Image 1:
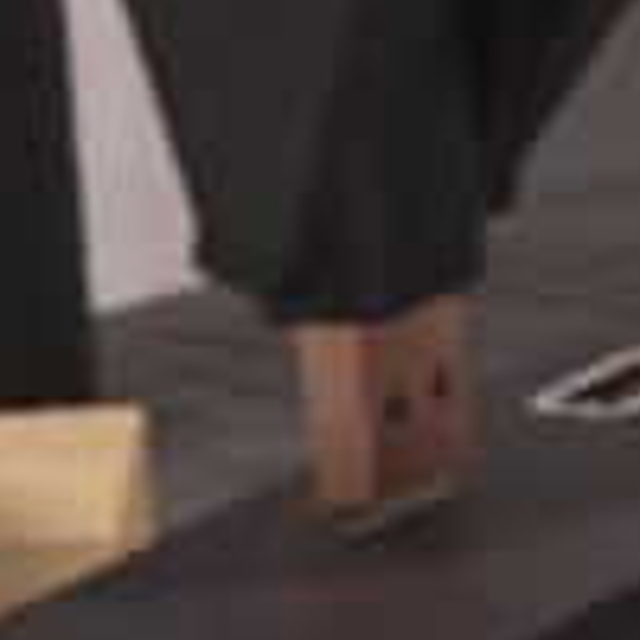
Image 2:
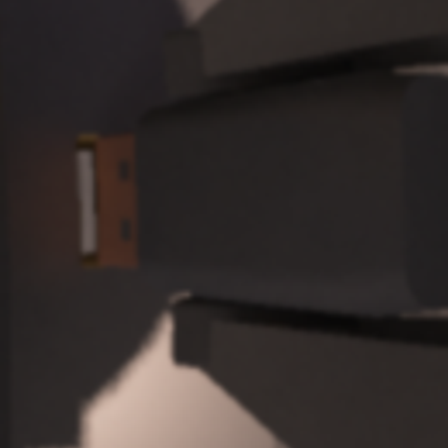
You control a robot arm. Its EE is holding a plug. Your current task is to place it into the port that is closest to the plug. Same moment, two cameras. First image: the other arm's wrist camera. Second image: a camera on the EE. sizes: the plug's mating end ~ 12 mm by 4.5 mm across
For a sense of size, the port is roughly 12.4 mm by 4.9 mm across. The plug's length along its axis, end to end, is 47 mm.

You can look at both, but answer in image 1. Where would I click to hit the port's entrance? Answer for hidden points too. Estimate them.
[386, 505]
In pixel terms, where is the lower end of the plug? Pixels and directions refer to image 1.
[399, 484]
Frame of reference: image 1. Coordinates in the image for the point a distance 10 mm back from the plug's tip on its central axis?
[379, 330]
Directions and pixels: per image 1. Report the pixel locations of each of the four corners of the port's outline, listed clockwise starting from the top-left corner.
[301, 529], [404, 476], [469, 483], [367, 536]
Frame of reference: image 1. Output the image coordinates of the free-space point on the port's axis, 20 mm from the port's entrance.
[363, 197]
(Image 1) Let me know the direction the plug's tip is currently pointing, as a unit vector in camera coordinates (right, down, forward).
[0.15, 0.96, 0.24]
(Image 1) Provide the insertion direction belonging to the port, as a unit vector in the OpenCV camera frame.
[0.10, 0.96, 0.28]
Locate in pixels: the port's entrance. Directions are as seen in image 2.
[99, 201]
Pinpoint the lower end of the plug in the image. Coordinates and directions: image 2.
[116, 200]
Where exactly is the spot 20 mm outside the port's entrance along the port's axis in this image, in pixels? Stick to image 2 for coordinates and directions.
[222, 198]
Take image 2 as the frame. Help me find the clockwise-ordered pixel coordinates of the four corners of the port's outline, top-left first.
[75, 137], [117, 136], [121, 265], [80, 267]
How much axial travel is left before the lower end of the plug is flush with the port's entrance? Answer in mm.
2 mm
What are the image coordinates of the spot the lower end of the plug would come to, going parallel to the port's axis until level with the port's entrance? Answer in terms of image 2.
[108, 200]
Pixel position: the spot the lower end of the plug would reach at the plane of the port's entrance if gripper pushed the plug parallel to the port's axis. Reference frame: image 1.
[400, 507]
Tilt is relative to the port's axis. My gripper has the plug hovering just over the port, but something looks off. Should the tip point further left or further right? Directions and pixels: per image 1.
Further left.
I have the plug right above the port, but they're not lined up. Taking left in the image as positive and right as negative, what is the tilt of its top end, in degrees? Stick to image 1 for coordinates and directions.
3°
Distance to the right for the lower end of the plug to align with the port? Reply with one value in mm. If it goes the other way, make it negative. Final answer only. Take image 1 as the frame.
-1
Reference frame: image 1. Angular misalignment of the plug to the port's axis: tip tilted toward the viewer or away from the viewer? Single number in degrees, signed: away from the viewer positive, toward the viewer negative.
-2
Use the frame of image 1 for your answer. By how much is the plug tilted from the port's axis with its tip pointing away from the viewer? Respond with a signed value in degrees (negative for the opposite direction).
-2
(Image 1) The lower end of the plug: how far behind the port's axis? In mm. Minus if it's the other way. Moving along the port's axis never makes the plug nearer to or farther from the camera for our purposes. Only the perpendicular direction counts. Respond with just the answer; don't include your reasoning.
-1
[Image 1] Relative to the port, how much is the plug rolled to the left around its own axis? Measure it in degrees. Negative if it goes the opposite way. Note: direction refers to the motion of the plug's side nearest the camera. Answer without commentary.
1
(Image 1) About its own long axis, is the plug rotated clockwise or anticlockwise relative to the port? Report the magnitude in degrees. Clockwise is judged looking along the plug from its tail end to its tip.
1 degree clockwise
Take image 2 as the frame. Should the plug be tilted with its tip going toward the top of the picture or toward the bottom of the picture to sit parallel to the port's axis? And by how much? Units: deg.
0 degrees
